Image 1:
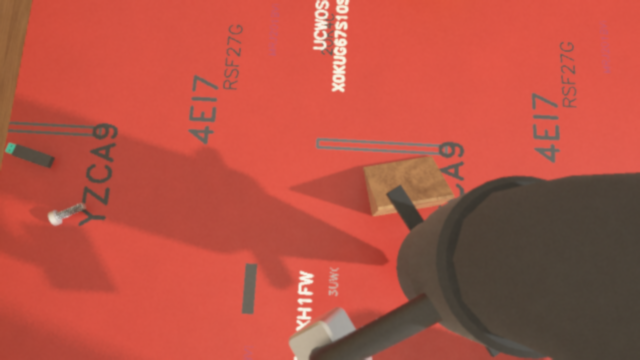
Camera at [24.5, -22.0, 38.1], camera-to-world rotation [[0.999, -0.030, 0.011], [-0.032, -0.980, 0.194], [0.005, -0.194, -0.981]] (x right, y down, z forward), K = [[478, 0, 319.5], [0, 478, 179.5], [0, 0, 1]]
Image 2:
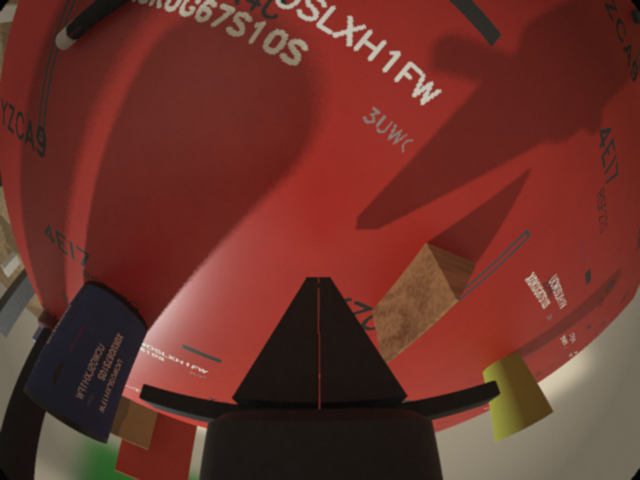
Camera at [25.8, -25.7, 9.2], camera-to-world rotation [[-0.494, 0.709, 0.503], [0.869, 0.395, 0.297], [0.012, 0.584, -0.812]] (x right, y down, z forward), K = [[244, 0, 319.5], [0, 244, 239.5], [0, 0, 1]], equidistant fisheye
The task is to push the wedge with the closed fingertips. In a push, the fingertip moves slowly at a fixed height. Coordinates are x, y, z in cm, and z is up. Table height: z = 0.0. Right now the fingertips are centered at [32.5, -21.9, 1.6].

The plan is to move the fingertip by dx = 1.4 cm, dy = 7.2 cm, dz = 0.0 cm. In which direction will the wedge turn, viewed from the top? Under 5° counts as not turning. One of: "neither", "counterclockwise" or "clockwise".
counterclockwise
